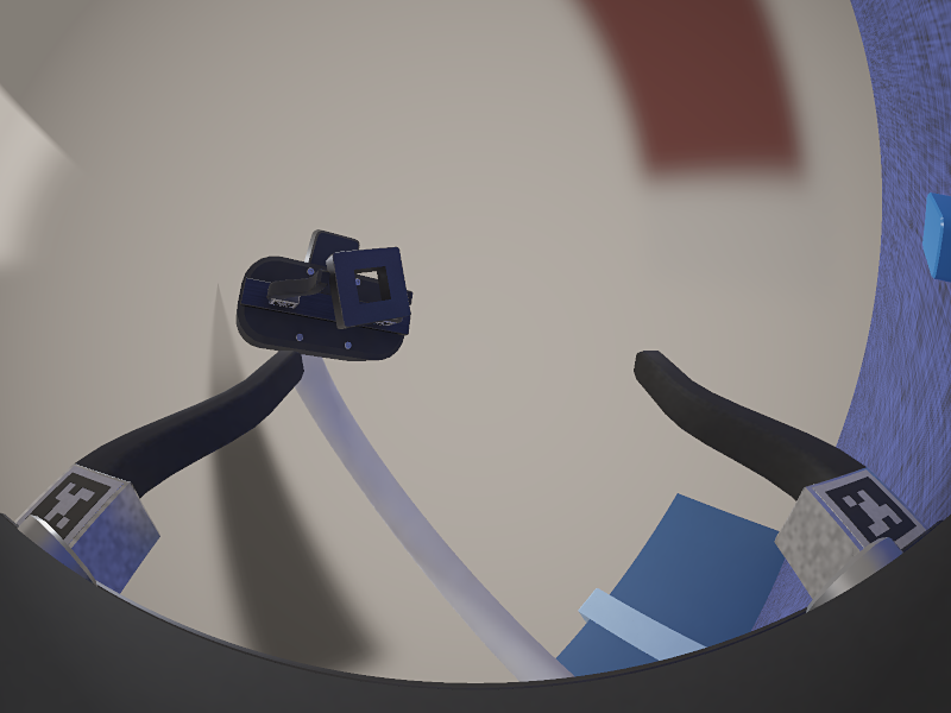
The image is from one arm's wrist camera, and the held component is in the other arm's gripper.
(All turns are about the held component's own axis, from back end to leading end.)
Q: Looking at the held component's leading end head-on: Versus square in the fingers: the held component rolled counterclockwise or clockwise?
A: counterclockwise
